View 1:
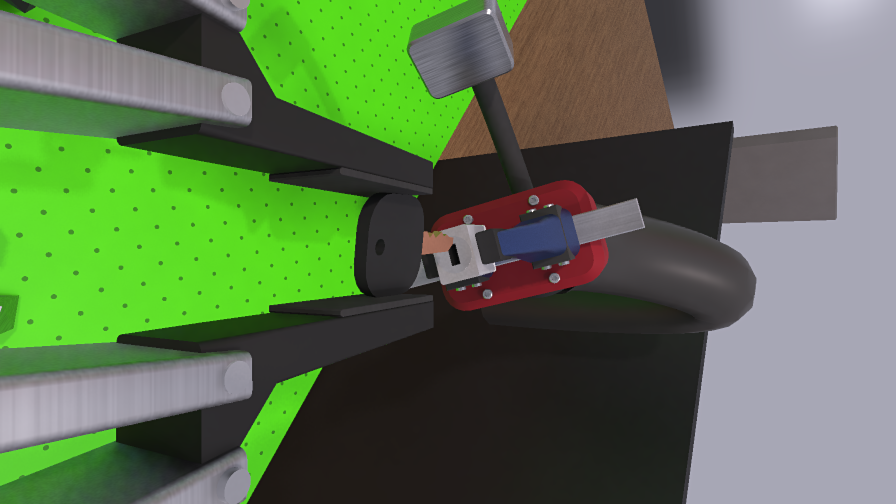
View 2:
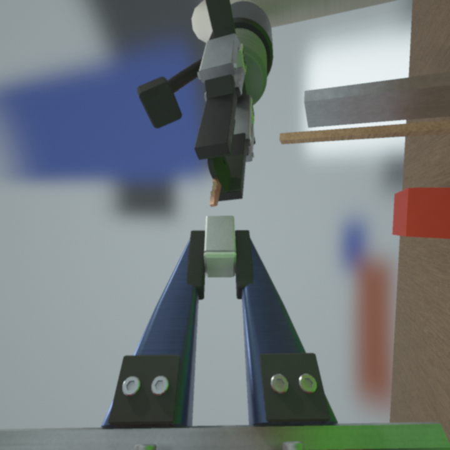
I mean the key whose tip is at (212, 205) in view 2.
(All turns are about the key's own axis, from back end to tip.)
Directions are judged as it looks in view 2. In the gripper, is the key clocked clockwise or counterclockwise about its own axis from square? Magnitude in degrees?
8° counterclockwise
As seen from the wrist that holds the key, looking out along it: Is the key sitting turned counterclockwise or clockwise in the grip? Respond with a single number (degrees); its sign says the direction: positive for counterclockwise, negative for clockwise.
-8
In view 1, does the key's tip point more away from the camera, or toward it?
Away
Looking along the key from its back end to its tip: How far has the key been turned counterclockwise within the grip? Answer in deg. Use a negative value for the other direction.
-8
